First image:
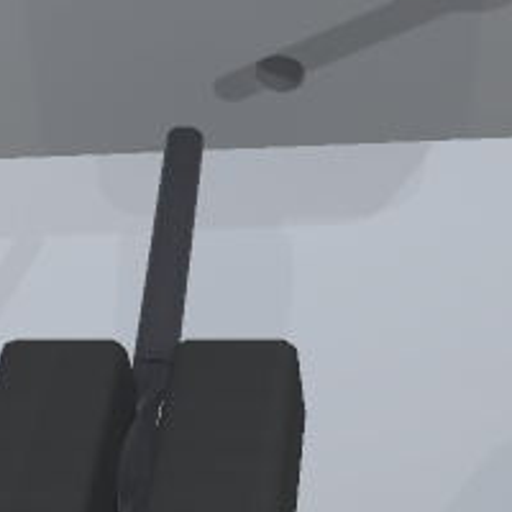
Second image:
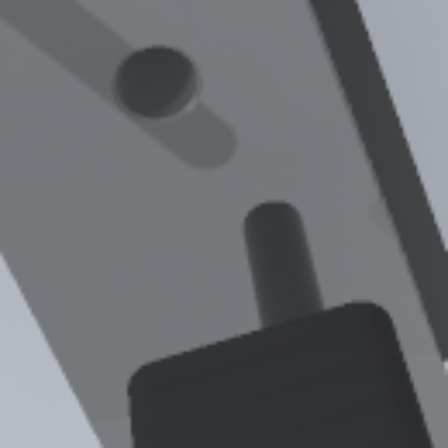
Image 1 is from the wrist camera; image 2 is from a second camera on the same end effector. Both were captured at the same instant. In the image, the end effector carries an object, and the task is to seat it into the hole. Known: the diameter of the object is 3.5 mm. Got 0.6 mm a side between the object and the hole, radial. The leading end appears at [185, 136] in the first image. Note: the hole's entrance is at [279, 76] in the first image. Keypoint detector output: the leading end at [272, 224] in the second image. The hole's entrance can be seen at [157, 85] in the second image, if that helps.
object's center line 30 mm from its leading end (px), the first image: [147, 419]
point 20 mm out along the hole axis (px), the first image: [258, 240]
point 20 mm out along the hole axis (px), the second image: [183, 277]
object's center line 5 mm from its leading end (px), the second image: [282, 268]
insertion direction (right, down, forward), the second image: [0.02, -0.53, 0.85]
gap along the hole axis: 4.2 mm
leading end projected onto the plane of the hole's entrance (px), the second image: [264, 187]
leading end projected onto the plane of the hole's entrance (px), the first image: [191, 105]
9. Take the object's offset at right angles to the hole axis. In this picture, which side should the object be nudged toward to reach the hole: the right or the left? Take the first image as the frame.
It should be nudged toward the right.
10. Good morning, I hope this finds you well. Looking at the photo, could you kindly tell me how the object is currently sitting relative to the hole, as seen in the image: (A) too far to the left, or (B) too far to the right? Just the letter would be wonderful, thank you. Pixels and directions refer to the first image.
A
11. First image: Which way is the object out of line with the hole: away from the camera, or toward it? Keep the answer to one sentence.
It is out of line away from the camera.
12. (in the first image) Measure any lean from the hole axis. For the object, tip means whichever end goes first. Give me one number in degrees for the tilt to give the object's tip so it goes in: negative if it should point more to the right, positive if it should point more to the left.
-3°
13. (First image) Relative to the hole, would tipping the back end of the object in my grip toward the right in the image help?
No
